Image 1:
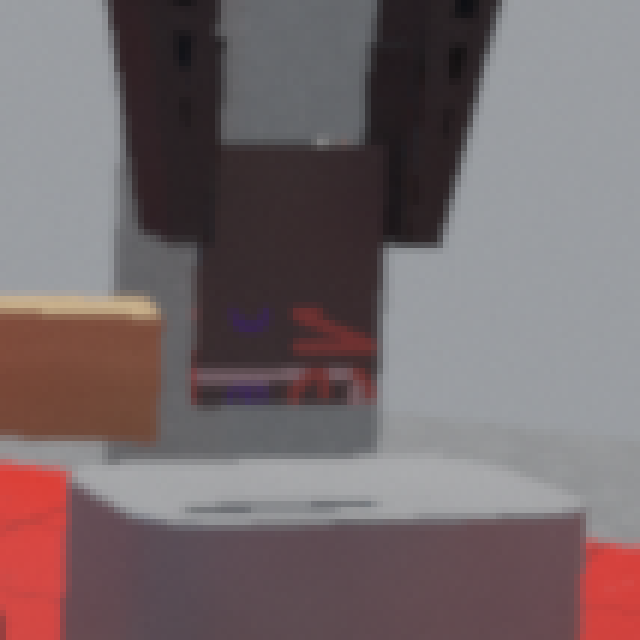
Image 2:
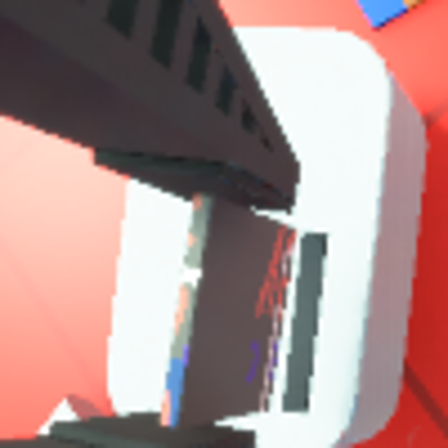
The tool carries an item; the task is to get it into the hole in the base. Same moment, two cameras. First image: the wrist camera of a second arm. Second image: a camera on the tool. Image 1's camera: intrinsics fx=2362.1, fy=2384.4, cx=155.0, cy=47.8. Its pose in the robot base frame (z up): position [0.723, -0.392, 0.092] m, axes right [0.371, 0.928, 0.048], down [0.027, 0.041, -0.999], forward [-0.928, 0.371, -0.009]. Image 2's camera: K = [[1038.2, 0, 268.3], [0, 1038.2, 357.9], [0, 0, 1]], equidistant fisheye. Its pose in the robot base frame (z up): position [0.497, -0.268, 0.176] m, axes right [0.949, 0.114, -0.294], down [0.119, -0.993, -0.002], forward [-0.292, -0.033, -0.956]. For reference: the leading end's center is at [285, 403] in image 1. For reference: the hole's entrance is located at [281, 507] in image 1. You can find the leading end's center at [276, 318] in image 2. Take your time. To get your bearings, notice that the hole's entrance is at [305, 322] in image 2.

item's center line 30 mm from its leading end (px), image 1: [293, 159]
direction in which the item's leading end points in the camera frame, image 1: [-0.04, 1.00, 0.01]
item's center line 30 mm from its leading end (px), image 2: [192, 311]
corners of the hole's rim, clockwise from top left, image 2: [301, 230], [328, 233], [307, 414], [281, 411]
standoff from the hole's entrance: 13 mm
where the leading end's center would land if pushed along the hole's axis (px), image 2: [302, 322]
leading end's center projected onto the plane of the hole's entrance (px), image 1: [280, 506]

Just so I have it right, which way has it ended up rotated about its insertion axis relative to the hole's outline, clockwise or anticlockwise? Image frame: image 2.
Clockwise

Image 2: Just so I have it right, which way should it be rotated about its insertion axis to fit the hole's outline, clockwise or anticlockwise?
Anticlockwise

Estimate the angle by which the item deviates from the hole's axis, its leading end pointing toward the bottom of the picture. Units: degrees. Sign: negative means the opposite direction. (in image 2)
-1

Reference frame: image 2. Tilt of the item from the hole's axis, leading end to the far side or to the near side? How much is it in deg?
0°
